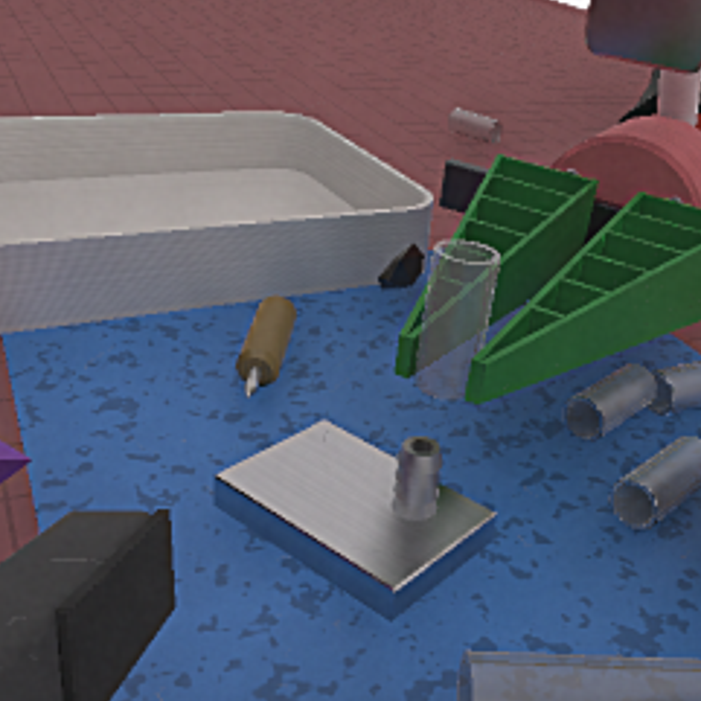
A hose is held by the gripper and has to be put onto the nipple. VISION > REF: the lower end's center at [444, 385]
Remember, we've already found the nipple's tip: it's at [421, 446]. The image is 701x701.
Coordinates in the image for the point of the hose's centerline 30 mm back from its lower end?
[467, 252]
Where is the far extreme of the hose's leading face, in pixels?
[445, 371]
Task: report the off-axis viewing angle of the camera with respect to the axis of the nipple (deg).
56.9°
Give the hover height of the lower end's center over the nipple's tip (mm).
11.5 mm
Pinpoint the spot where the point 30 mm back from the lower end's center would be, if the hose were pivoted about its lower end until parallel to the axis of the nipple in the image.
[461, 252]
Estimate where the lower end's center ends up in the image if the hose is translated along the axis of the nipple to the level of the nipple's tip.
[438, 430]
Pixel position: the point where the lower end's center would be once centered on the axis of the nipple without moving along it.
[427, 399]
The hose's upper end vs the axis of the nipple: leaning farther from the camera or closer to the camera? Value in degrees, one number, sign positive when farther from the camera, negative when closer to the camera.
1.4
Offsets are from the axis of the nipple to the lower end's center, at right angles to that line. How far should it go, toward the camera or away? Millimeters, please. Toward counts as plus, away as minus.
+6.9 mm
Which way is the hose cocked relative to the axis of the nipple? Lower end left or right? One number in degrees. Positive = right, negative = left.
-2.0
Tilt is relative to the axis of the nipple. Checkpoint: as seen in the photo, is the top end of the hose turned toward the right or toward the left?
right
